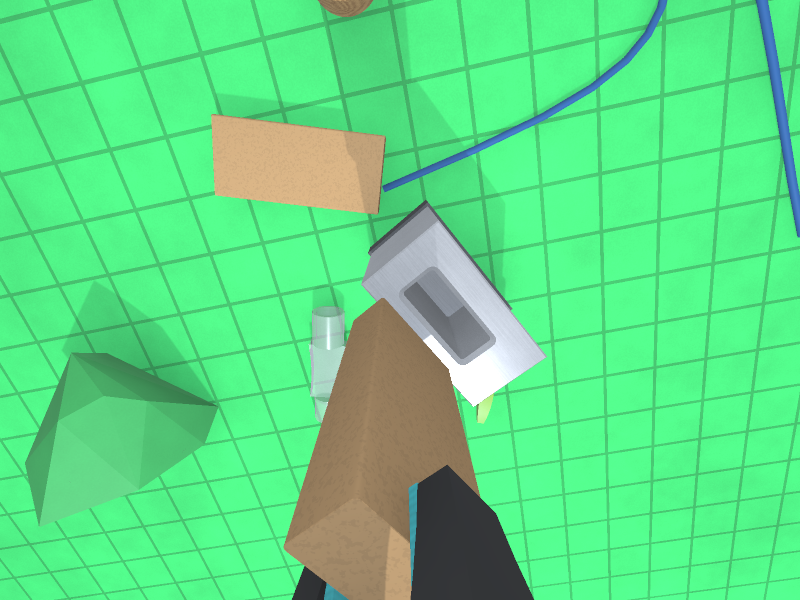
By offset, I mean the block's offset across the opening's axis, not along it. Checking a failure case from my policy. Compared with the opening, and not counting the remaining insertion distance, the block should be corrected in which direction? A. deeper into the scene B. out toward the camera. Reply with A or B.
B
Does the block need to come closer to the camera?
Yes.
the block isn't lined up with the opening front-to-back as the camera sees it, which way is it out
back, away from the camera
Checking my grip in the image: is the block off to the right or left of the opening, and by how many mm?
Left, 19.8 mm
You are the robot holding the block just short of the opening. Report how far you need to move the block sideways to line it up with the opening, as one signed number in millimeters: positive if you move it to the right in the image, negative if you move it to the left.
+19.8 mm
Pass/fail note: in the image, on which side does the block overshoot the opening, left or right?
Left
